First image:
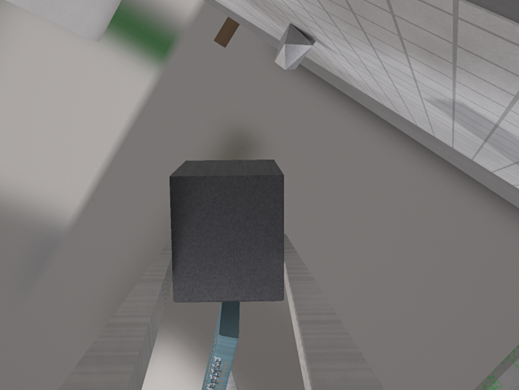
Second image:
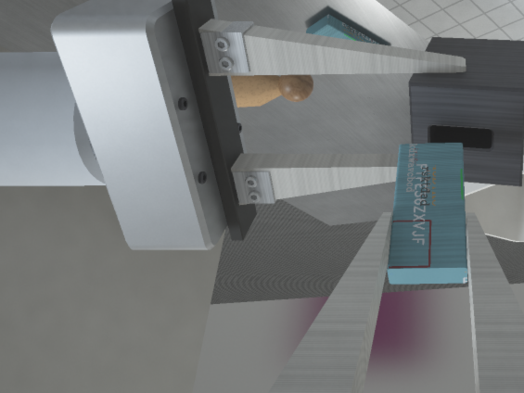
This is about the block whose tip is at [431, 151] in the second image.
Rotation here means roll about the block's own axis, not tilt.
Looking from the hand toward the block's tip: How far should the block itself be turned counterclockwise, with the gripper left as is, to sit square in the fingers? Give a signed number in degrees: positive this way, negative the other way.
-2
